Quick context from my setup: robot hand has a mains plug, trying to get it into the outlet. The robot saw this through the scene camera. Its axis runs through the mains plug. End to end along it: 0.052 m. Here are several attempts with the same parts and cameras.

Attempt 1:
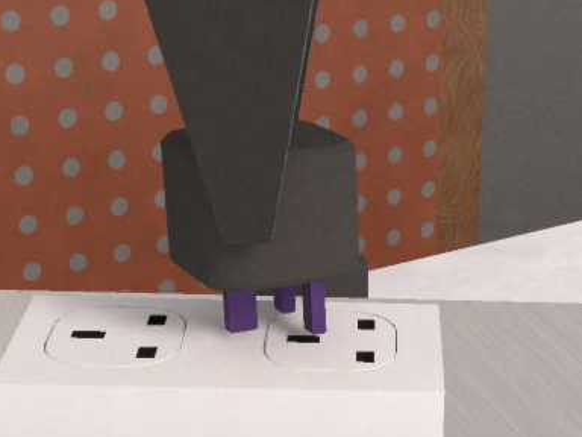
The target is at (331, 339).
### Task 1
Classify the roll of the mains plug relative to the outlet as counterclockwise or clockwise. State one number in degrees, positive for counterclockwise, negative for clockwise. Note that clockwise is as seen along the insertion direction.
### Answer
25

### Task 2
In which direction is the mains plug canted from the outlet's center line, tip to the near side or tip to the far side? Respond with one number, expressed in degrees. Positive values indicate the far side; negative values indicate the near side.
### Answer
-6

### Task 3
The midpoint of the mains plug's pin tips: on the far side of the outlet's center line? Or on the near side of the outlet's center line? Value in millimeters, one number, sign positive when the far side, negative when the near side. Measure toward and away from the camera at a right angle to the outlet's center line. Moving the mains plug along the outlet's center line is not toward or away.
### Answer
5.7
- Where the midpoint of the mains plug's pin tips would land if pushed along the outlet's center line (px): (267, 331)
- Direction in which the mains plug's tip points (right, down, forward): [0.00, 0.93, 0.37]
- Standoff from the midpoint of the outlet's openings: 1.6 mm

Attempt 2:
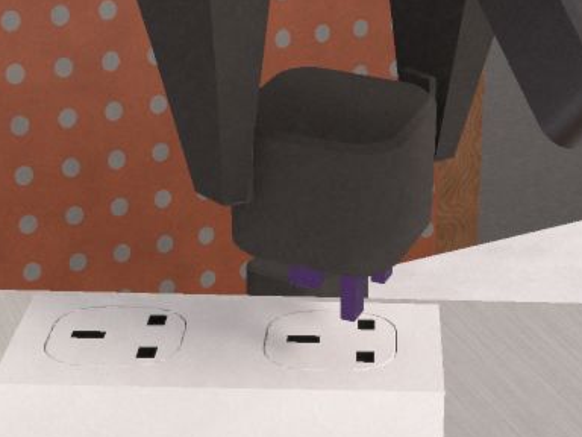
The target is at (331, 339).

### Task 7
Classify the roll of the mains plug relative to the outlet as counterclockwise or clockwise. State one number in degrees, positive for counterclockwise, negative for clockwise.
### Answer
-20

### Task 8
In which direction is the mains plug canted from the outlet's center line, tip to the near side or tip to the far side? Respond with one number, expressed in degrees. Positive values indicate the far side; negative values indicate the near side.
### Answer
7

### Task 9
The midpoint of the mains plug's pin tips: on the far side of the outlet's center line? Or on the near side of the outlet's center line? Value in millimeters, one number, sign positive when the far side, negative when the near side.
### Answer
-9.2
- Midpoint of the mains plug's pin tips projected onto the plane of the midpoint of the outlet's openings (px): (333, 353)
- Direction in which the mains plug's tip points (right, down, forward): [-0.06, 0.83, 0.56]
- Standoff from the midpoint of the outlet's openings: 18.1 mm

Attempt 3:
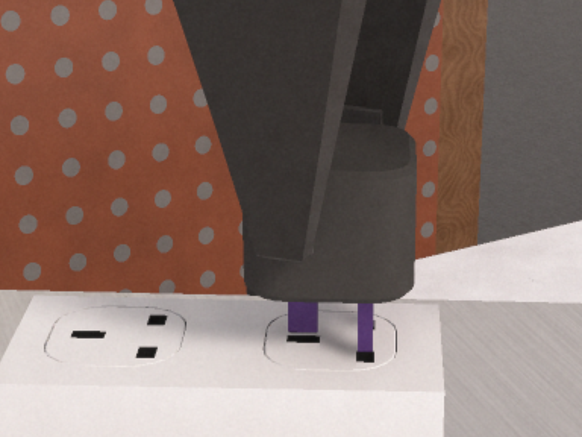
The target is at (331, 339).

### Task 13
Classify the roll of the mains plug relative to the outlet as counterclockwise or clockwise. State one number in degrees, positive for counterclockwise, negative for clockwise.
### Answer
0

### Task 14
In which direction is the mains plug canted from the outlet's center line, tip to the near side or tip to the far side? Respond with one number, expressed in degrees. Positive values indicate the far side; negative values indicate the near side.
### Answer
0

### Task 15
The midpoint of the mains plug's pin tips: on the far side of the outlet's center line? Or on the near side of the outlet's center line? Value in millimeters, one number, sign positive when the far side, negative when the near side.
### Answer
0.0
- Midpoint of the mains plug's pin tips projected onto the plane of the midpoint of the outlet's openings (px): (331, 339)
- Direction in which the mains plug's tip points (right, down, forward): [-0.05, 0.89, 0.45]
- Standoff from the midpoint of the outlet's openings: 2.4 mm

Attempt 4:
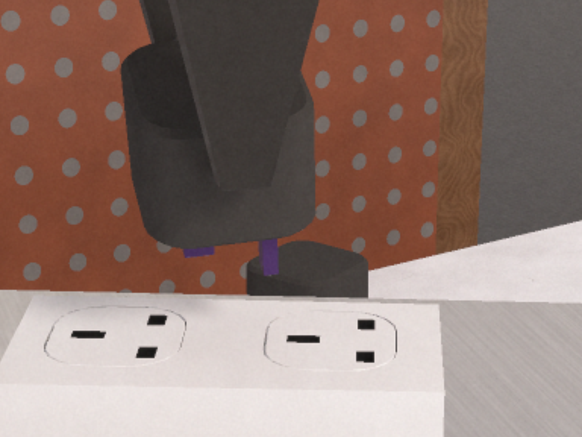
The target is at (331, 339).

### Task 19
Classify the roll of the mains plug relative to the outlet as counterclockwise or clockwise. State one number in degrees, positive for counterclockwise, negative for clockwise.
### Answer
15

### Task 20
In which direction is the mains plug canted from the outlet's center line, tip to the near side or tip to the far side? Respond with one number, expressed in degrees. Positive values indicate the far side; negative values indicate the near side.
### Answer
16

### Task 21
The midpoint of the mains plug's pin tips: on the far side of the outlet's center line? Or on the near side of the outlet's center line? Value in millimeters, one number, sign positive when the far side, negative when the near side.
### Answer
10.6
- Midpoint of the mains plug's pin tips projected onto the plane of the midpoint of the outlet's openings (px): (228, 324)
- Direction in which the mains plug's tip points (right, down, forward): [-0.07, 0.73, 0.68]
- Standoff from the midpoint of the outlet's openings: 21.9 mm

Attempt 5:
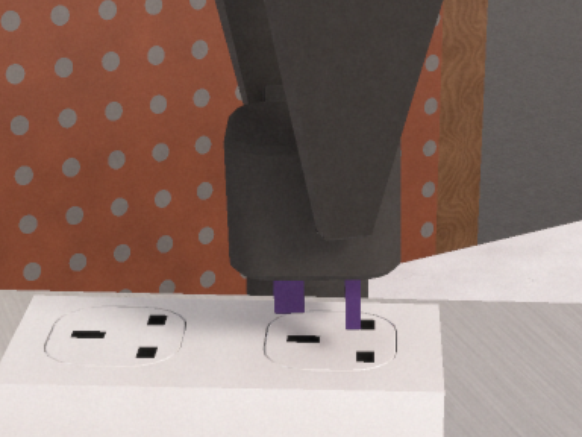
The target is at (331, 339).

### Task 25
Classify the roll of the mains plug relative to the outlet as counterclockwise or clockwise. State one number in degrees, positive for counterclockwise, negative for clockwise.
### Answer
2

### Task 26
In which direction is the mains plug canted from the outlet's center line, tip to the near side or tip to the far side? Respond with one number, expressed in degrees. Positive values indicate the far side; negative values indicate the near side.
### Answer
-1
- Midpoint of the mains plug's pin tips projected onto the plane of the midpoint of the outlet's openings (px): (317, 339)
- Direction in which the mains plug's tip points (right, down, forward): [-0.03, 0.89, 0.45]
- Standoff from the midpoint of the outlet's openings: 8.2 mm

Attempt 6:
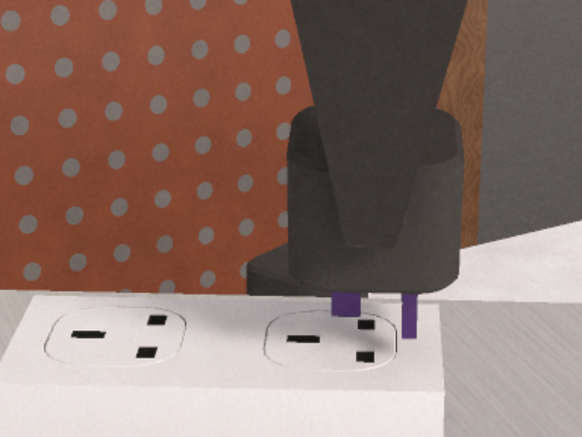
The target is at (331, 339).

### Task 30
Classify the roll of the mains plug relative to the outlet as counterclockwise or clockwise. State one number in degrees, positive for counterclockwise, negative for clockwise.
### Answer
0

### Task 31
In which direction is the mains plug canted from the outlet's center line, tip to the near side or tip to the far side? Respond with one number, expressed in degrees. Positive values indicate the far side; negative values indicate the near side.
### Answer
4
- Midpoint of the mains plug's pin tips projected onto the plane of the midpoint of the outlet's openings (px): (373, 340)
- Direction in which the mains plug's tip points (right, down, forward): [-0.06, 0.85, 0.52]
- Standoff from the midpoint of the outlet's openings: 7.5 mm
